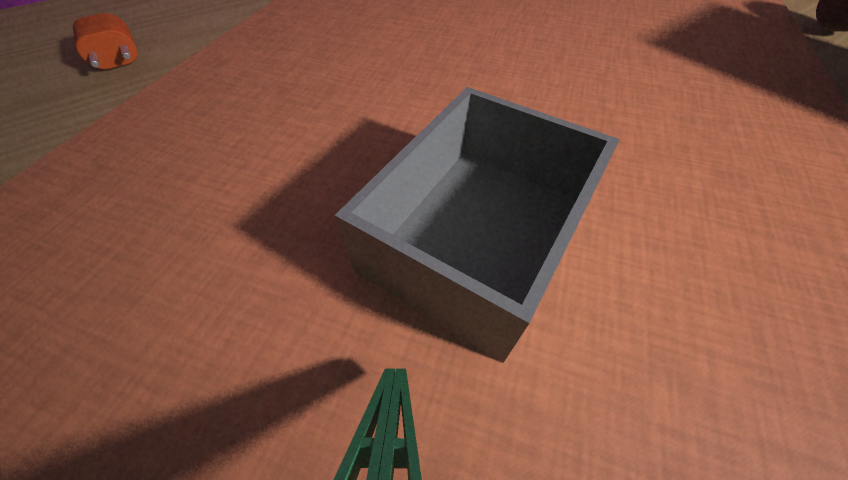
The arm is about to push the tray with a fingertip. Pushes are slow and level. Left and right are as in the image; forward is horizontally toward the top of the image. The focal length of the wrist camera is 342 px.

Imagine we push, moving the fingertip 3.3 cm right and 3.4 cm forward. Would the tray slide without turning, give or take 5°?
No

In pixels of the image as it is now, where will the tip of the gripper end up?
[485, 283]
